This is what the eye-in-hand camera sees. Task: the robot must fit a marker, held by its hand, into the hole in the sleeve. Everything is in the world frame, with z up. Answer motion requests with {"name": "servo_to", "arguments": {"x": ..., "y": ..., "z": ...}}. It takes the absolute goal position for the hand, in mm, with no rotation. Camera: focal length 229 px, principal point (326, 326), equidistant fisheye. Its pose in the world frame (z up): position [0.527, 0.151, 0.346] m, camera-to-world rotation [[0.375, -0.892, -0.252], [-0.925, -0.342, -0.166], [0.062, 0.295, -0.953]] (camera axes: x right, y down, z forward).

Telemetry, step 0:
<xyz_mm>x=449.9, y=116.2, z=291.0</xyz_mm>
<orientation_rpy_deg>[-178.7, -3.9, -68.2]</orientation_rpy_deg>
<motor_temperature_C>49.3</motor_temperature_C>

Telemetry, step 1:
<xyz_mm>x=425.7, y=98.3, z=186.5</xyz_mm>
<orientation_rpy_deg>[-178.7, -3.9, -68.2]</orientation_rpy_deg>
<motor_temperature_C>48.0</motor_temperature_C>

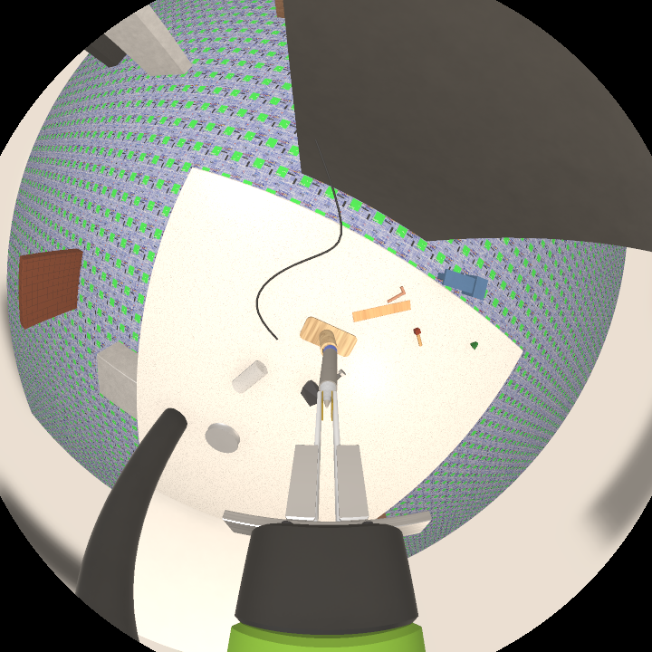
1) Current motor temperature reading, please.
48.0 C
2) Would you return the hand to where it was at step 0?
{"name": "servo_to", "arguments": {"x": 449.9, "y": 116.2, "z": 291.0}}
